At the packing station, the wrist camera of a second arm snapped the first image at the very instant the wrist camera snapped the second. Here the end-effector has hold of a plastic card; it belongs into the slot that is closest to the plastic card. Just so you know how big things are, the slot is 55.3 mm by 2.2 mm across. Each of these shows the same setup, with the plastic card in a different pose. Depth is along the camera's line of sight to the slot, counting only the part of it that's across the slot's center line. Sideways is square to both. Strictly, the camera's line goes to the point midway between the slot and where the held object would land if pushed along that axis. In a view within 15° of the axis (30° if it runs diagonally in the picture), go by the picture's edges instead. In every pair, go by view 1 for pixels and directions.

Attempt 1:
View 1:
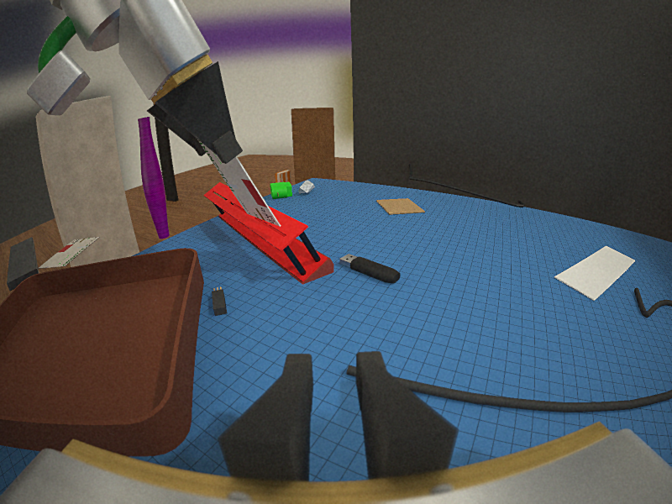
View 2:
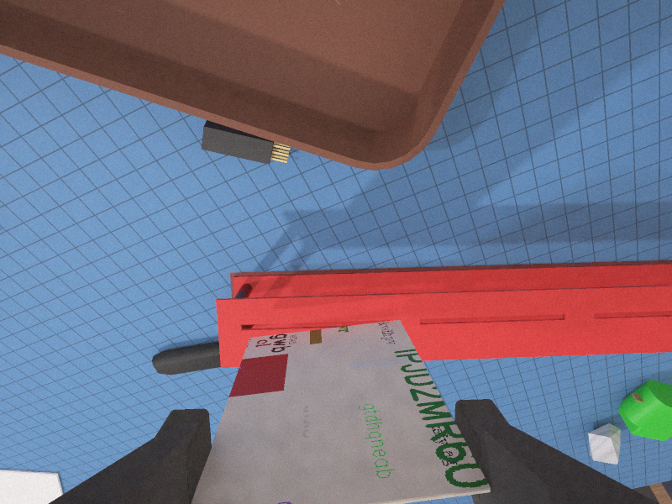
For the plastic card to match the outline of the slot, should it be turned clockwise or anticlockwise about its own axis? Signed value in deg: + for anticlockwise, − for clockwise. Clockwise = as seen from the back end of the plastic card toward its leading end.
-5

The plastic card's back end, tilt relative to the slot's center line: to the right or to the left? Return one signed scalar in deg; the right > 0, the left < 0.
0

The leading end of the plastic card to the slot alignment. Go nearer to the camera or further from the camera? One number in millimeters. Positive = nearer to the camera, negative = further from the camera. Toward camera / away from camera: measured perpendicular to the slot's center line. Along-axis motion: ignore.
3.3
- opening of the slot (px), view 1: (268,225)
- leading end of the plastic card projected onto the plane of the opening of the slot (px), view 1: (266,225)

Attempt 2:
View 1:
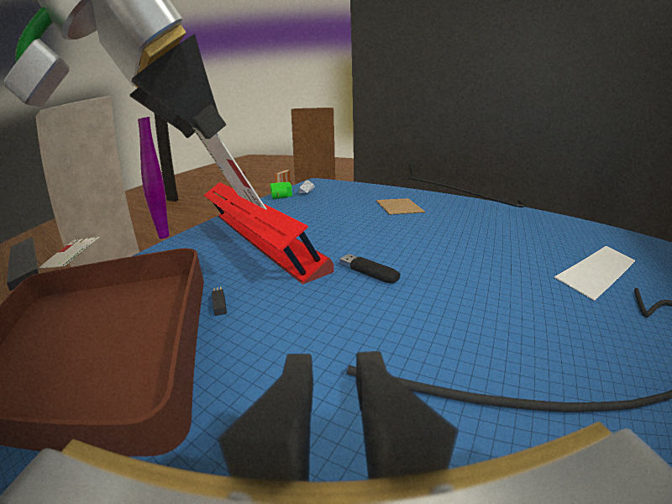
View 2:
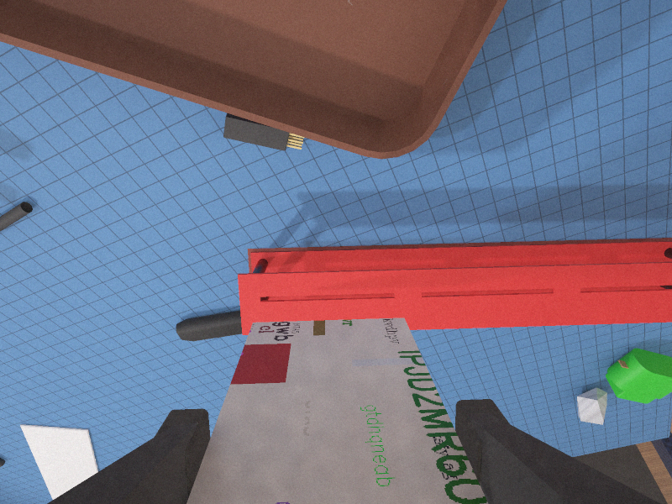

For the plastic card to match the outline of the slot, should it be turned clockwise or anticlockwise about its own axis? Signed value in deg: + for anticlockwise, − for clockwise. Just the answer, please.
0

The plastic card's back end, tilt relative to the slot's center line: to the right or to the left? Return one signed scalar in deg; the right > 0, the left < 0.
0
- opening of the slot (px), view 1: (268,225)
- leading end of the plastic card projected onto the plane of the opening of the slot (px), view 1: (268,226)

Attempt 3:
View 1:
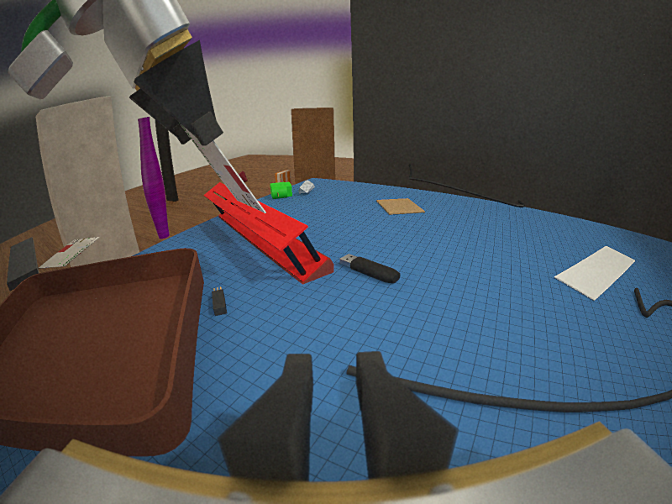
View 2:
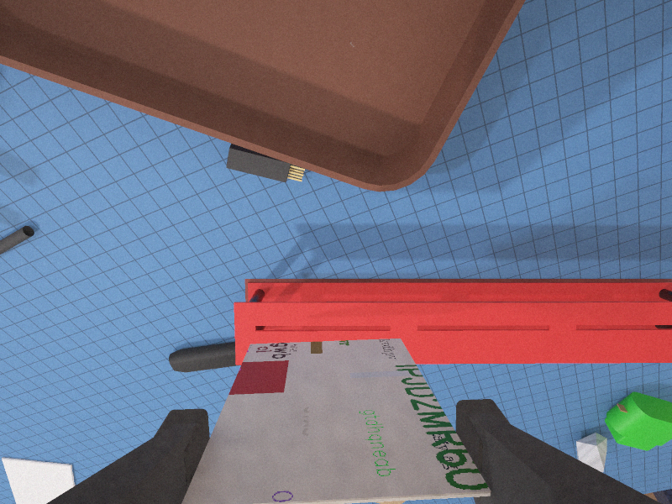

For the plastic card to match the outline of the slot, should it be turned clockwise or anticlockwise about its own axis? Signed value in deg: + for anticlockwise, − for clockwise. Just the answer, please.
-2

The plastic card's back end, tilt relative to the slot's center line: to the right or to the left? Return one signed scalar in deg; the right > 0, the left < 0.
-3
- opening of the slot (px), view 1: (268,225)
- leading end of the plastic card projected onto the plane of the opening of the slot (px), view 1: (265,227)
